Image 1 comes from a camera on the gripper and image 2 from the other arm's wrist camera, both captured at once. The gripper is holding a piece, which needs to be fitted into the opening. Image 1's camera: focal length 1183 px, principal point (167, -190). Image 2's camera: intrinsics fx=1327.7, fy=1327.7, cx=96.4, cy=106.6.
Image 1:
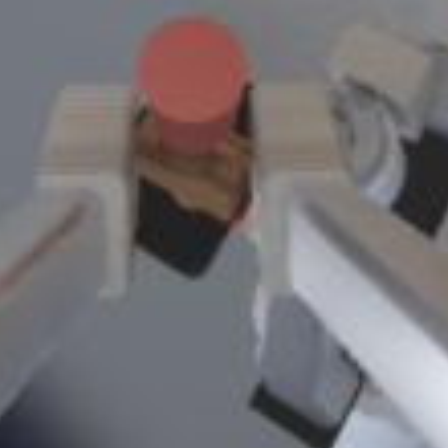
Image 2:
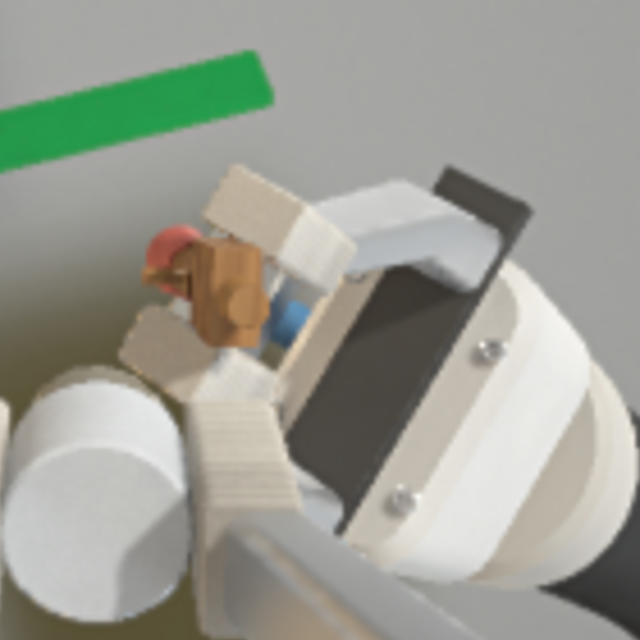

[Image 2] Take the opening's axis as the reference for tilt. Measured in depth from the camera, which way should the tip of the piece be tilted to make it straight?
Away from the camera
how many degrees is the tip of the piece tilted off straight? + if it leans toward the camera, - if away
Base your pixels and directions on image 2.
+9°
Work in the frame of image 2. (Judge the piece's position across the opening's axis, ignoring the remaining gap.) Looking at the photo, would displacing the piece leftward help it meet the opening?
Yes
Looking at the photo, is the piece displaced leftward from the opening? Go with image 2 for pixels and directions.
No
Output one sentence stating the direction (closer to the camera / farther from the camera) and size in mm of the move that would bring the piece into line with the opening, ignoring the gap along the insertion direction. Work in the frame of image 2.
Move it 3.2 mm farther from the camera.
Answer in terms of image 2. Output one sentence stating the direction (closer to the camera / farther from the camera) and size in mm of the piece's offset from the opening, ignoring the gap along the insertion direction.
The piece is 3.2 mm closer to the camera.
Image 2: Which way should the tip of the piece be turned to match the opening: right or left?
Left
